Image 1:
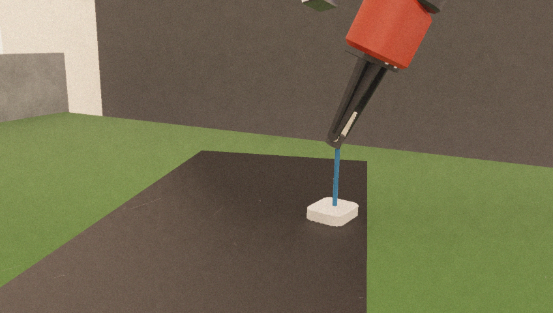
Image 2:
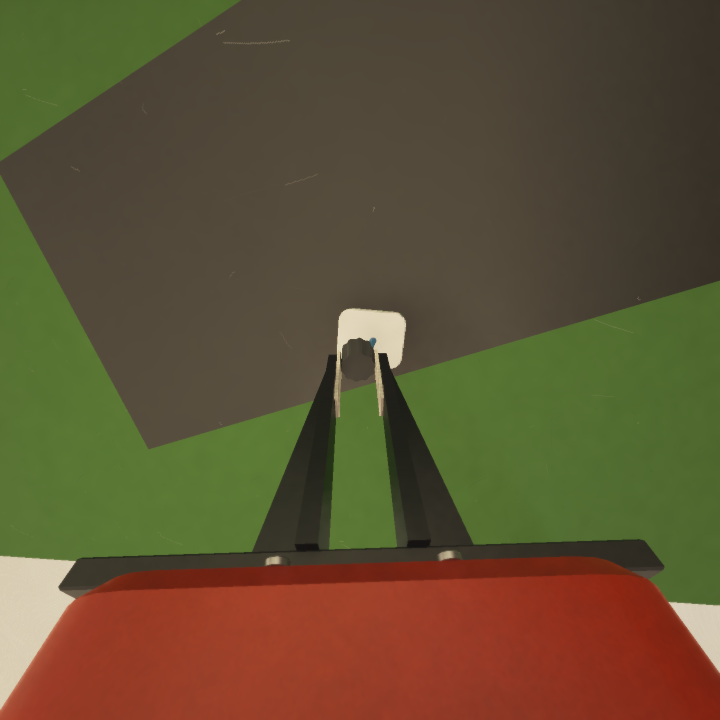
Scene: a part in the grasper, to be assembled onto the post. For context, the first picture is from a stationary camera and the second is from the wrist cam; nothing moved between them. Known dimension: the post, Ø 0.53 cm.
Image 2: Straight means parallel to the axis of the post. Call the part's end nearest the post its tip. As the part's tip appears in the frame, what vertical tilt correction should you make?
Tip tilted down
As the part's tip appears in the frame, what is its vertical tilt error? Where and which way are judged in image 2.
Tip tilted up
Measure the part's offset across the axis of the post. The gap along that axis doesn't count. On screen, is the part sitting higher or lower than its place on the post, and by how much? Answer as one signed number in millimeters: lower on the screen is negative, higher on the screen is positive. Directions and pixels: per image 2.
+6 mm
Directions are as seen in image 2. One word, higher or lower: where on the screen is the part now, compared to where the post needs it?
higher
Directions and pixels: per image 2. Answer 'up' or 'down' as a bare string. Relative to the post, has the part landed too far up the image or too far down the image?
up
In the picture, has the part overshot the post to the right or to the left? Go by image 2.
It has overshot to the left.
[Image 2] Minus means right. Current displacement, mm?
2 mm
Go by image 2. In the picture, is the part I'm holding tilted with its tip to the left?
Yes
